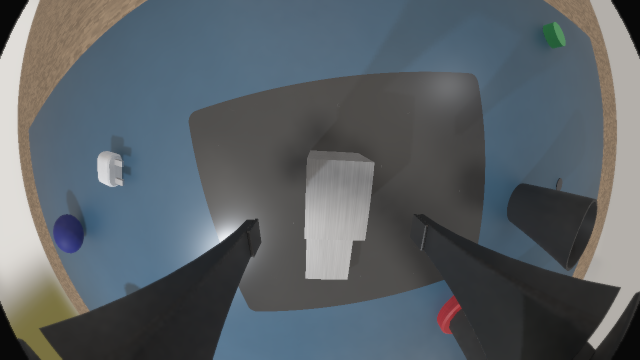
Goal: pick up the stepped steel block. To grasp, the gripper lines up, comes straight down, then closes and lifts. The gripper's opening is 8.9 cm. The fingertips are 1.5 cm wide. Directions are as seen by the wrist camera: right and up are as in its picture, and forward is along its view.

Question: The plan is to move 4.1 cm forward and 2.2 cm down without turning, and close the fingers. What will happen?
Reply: The fingers miss it, and close on air.

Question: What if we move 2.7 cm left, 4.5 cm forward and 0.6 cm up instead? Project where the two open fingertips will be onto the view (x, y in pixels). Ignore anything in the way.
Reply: [243, 209] and [355, 207]

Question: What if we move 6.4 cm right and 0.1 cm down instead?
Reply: [372, 232] and [486, 219]

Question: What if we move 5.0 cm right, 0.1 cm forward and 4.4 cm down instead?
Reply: [344, 297] and [463, 278]

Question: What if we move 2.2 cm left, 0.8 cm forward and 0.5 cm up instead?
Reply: [230, 218] and [373, 216]

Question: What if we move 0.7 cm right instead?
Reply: [272, 231] and [422, 224]

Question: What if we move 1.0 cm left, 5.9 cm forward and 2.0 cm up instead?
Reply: [267, 190] and [373, 188]

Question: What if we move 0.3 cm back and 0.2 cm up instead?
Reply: [258, 229] and [413, 223]
